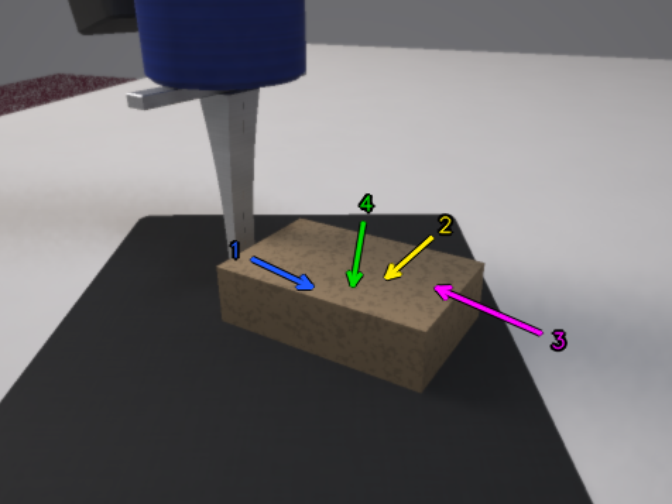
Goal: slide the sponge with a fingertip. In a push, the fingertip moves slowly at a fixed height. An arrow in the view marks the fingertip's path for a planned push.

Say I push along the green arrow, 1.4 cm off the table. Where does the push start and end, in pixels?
From (363, 223) to (352, 284)

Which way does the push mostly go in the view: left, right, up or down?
down

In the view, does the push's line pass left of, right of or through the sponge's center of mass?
Through it

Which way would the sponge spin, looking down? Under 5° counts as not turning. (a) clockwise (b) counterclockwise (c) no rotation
c
